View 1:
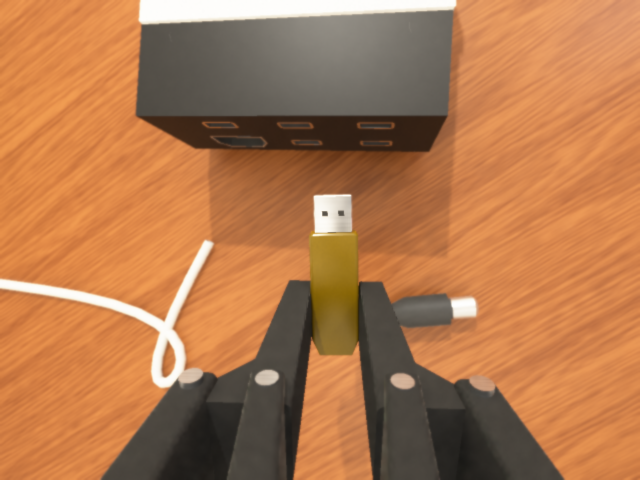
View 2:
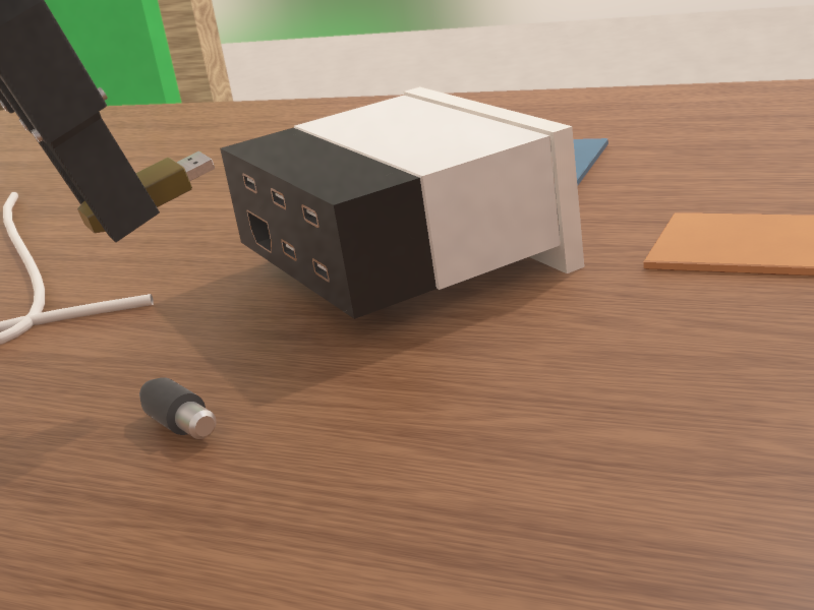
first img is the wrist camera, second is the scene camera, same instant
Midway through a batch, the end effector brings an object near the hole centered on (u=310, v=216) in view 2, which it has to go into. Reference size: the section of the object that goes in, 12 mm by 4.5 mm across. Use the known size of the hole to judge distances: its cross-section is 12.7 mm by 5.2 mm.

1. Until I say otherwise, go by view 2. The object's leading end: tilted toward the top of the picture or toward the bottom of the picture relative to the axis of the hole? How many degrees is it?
up, 10°
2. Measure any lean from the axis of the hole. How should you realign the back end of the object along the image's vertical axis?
Tilt it up
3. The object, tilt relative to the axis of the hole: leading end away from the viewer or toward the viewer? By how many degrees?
0°
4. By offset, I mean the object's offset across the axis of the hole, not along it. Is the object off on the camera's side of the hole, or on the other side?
the other side
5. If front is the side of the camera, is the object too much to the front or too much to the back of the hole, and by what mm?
Too much to the back, 1.7 mm.
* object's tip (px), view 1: (332, 195)
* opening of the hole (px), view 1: (375, 125)
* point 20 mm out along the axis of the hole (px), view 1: (373, 174)
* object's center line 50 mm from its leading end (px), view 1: (335, 341)
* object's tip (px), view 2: (207, 159)
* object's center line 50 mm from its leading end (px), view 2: (93, 216)
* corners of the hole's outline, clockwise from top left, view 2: (302, 206), (315, 213), (317, 225), (305, 218)
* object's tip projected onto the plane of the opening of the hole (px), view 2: (284, 137)
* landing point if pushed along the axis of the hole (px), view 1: (338, 91)
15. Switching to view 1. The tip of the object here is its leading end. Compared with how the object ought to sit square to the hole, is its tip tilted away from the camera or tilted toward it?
Toward it
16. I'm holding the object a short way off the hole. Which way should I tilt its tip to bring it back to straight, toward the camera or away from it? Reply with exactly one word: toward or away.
away
